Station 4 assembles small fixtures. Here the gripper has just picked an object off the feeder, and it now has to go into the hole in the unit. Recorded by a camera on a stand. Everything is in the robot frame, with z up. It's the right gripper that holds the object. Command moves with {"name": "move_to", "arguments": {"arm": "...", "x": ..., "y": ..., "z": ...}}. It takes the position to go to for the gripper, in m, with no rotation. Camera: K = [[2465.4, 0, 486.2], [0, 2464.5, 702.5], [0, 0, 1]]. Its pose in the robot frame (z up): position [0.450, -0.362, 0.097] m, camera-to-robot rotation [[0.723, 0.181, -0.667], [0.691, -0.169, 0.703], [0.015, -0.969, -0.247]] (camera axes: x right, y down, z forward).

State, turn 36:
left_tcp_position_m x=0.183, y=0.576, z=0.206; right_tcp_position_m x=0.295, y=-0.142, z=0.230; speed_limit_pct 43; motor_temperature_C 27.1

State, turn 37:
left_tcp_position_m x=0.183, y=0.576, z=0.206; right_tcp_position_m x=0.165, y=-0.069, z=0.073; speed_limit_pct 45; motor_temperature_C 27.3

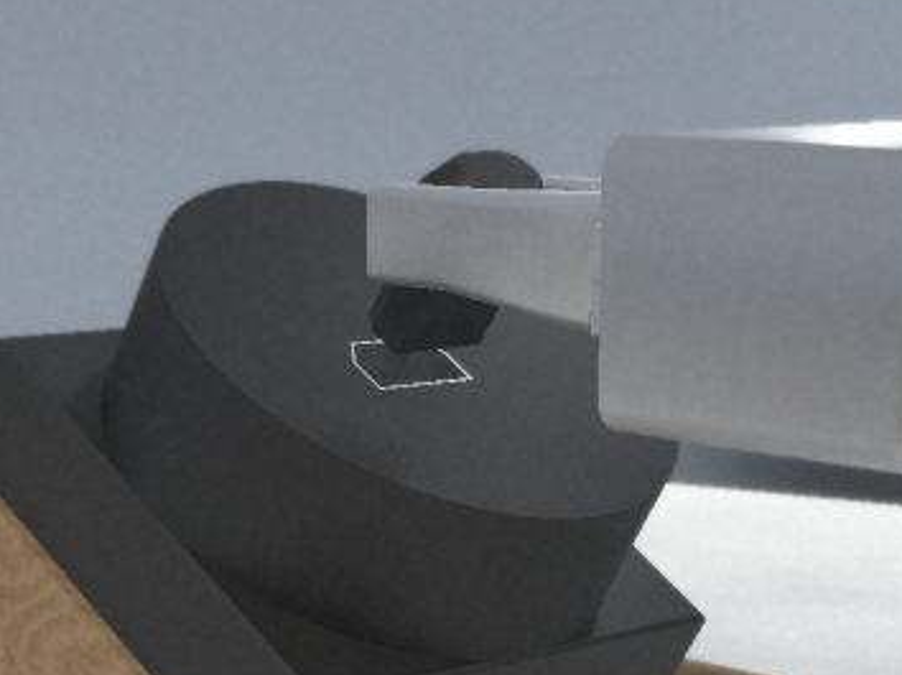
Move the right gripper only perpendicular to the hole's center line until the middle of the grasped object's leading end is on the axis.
{"name": "move_to", "arguments": {"arm": "right", "x": 0.165, "y": -0.069, "z": 0.073}}
